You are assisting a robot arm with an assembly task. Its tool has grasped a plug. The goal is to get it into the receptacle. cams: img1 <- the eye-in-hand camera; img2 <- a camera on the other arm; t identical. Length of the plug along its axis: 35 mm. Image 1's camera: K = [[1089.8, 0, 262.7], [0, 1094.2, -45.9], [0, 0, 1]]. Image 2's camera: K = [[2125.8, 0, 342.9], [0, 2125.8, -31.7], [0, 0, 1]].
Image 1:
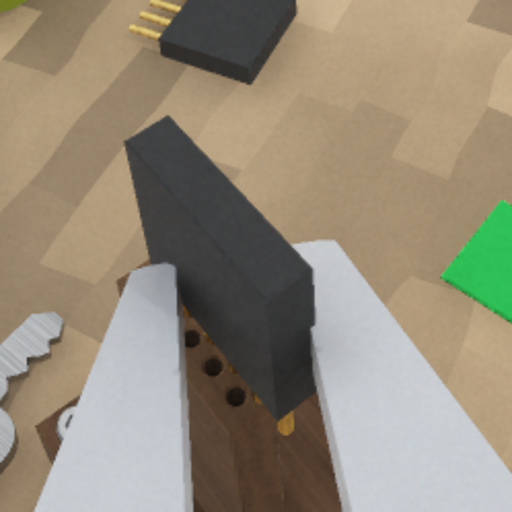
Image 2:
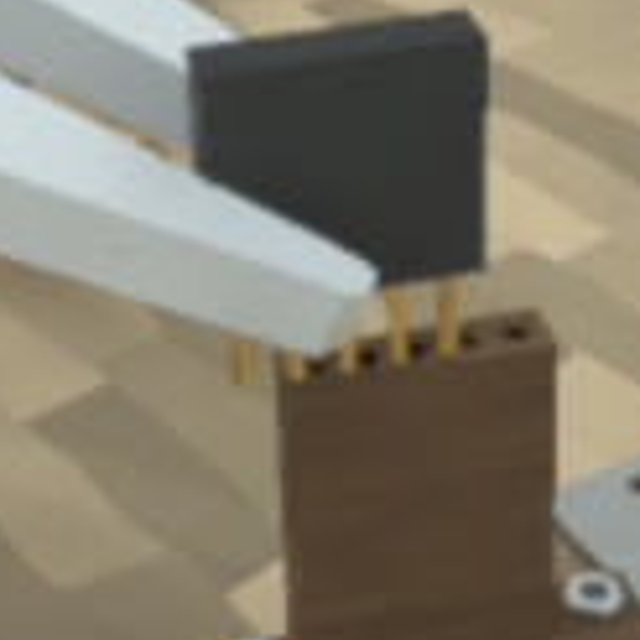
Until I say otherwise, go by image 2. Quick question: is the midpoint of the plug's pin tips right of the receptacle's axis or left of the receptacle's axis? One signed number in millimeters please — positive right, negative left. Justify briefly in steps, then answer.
Lower end at [346, 365], receptacle at [415, 349]
Gap along the axis ≈ 1.0 mm
Pushed straight in, it lands at [347, 373]
Its miss has a component of 69.4 px left
Scale that way ≈ 10.28 px/mm
Offset = 69.4 / 10.28 = 6.8 mm
Answer: -6.8

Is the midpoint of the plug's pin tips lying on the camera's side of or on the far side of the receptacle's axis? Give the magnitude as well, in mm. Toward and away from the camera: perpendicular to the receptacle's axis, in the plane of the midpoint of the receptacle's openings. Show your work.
Image 2: lower end at [346, 365], receptacle at [415, 349]
Image 1: lower end at [236, 366], receptacle at [191, 337]
Let g be the gap along the axis, d the offset away from image 2's camera, and s the offset to the right in image 2
s ≈ -6.8 mm
In image 2 it looks -1.5 mm out along the axis: 0.82 g + 0.57 d + 0.01 s = -1.5
In image 1 it looks 5.0 mm across the axis (right is positive): -0.98 d - 0.18 s = 5.0
Solving: g = 0.9 mm, d = -3.9 mm
Answer: 3.9 mm to the camera's side

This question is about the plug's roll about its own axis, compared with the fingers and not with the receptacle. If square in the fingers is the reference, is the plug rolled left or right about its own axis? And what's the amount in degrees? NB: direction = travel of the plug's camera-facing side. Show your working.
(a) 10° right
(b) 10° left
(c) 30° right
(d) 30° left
Across its lower end, its midline runs from [233, 384] to [457, 345]
Square in the fingers, that would run from [237, 349] to [459, 380]
So it's rolled about 30° right
Answer: c
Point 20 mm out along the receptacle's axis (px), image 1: [174, 250]
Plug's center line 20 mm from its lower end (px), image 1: [224, 278]
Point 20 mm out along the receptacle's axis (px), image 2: [413, 172]
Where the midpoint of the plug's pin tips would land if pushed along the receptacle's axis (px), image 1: [237, 370]
